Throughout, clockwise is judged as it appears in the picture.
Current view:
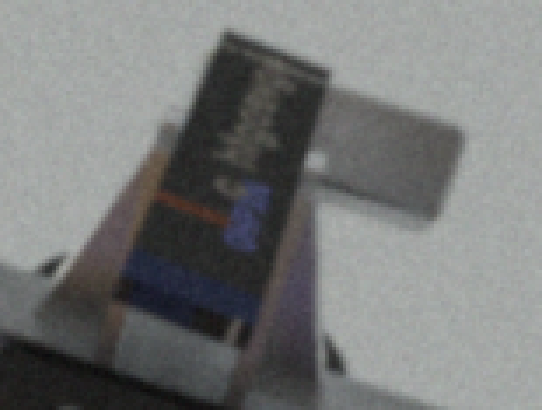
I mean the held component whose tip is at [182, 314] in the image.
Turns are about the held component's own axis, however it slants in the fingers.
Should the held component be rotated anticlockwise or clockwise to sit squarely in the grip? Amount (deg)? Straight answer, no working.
anticlockwise, 4°
